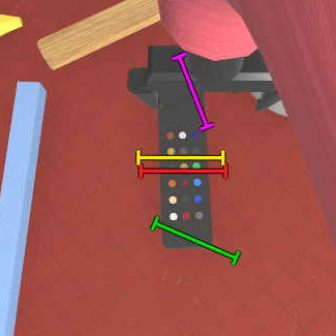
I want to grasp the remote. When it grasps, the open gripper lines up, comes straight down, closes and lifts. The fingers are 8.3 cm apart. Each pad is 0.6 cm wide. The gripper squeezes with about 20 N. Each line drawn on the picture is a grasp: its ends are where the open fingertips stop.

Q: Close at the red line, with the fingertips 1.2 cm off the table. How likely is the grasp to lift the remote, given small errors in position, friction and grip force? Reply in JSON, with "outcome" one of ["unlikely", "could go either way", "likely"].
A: {"outcome": "likely"}
